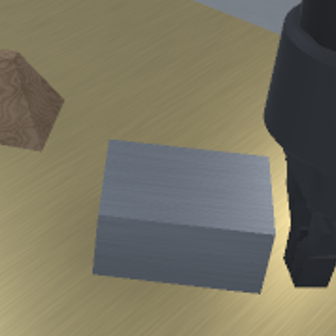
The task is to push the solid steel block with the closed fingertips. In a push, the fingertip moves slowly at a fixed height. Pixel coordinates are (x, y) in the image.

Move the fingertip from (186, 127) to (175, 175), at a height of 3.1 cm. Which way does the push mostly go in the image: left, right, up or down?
down

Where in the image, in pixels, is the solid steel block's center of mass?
(182, 214)

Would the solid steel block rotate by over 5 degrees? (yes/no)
yes
